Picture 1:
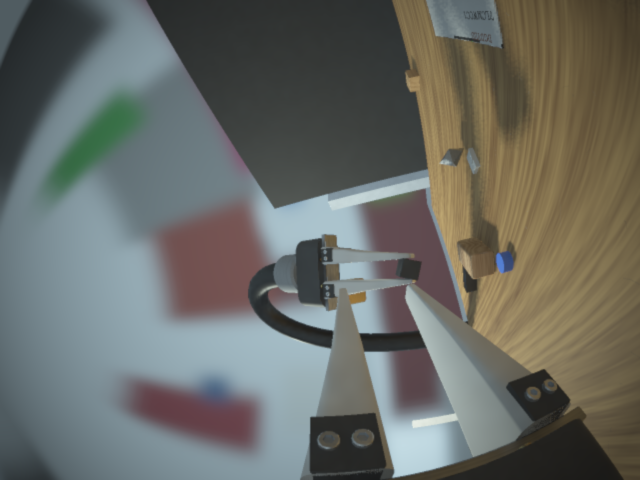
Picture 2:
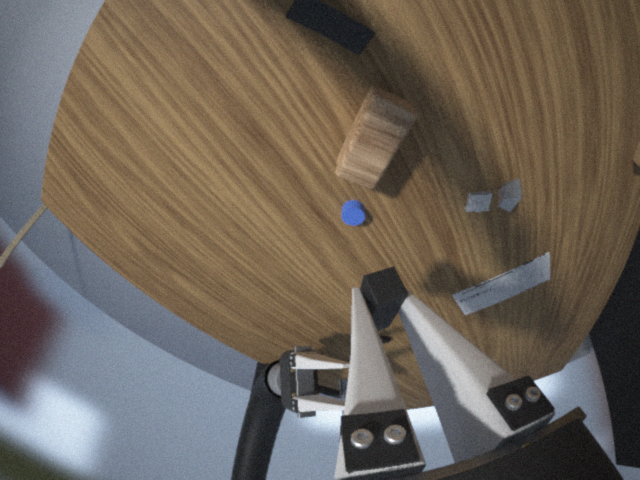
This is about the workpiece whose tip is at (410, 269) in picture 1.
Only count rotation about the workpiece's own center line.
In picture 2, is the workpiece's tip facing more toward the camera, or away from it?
away
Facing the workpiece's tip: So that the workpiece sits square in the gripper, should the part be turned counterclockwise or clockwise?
counterclockwise
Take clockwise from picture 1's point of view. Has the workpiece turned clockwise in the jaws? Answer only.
yes
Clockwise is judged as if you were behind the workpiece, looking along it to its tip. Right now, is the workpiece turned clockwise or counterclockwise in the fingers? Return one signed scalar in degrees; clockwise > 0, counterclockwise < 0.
-15.5
